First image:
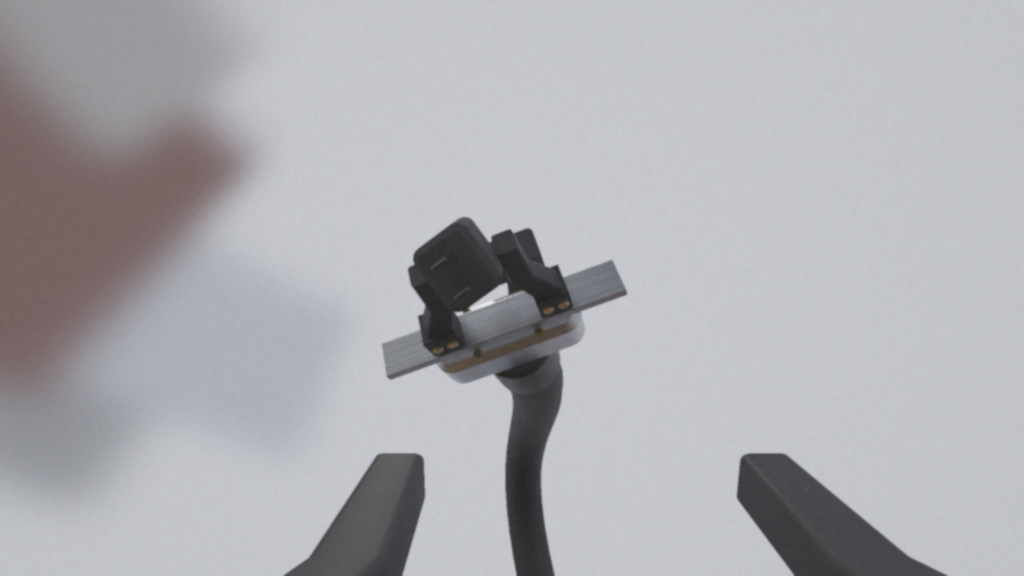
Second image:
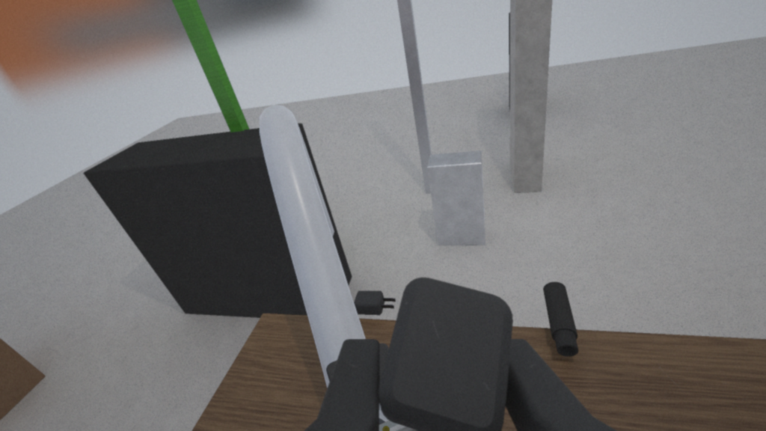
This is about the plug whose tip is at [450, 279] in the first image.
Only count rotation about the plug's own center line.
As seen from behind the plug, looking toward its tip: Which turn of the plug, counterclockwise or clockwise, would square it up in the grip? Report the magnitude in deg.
Counterclockwise, 16°
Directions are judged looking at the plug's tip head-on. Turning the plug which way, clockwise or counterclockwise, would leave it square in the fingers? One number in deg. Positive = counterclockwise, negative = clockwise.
-16
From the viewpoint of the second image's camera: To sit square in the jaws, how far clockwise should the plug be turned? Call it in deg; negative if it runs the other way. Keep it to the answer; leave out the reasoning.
-16
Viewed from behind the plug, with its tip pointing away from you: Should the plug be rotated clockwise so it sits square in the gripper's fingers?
No
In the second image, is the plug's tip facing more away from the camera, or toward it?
Away
